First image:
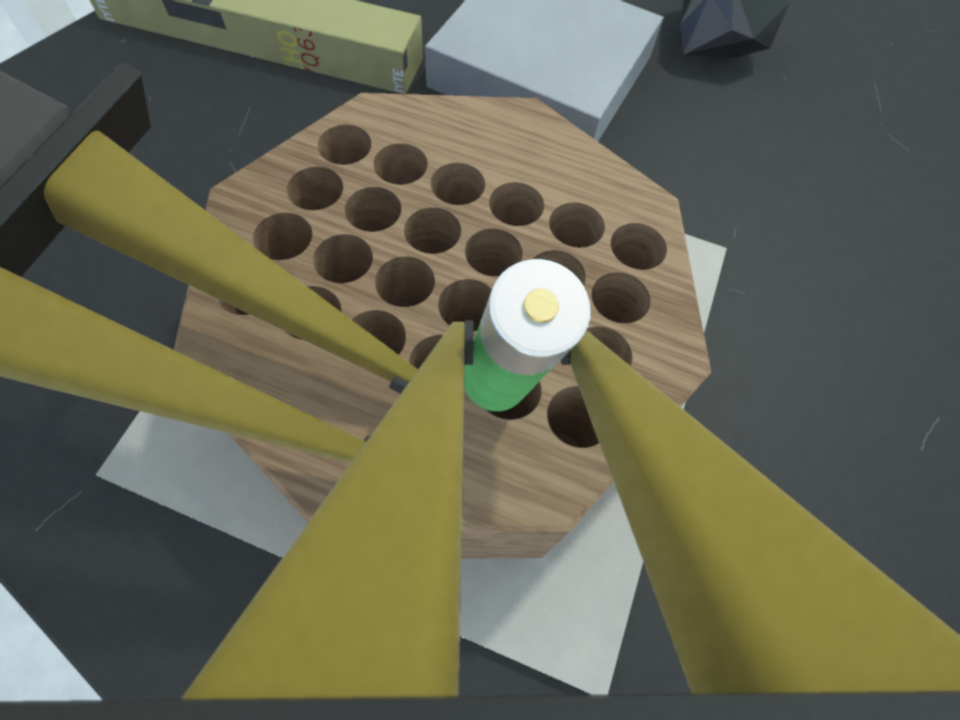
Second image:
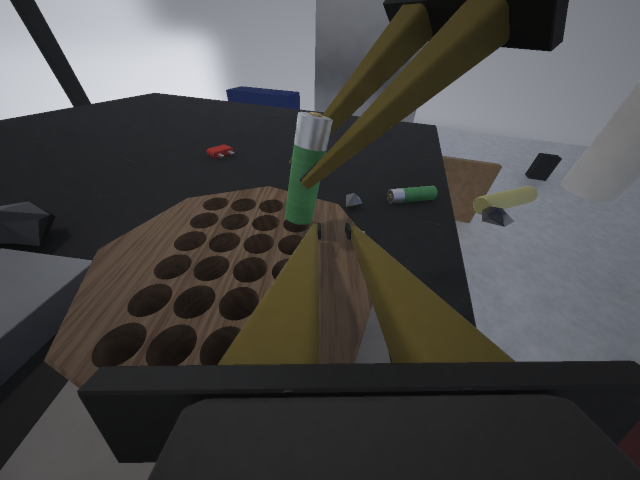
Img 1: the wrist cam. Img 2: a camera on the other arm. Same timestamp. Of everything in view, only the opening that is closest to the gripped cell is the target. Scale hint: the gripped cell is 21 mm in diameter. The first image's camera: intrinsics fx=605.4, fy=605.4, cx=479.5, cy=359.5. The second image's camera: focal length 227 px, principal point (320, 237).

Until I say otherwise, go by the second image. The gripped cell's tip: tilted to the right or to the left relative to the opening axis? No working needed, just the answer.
Left
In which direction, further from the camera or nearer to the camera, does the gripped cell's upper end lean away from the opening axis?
Further
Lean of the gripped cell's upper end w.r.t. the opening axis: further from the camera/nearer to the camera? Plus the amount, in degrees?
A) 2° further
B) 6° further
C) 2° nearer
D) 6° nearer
B
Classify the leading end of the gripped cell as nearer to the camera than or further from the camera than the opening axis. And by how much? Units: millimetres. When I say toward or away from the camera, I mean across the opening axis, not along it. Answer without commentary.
Nearer, 5.0 mm
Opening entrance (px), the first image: (509, 389)
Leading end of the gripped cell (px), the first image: (495, 378)
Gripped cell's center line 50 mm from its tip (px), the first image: (523, 334)
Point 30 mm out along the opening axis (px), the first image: (518, 348)
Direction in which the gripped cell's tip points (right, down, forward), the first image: [-0.11, 0.24, 0.96]
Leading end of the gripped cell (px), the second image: (298, 217)
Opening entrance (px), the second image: (296, 223)
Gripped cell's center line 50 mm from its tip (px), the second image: (309, 150)
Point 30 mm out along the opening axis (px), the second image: (295, 190)
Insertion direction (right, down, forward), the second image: [-0.03, 0.76, 0.65]
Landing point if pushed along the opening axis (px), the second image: (298, 227)
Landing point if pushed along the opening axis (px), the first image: (493, 390)
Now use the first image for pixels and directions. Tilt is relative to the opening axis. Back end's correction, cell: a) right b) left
b
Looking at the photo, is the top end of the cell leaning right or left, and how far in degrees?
Right, 6°
